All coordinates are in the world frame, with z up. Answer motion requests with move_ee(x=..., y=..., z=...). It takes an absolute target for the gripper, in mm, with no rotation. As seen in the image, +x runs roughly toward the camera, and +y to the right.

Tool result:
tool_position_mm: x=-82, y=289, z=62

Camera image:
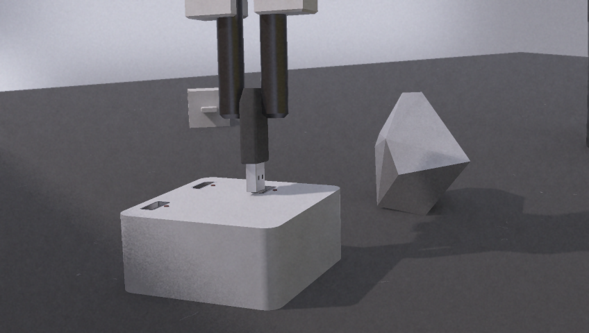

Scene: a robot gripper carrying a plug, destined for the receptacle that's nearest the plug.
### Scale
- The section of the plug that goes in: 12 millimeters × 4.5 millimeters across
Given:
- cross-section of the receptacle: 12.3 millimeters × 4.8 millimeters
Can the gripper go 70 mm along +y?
move_ee(x=-82, y=359, z=62)
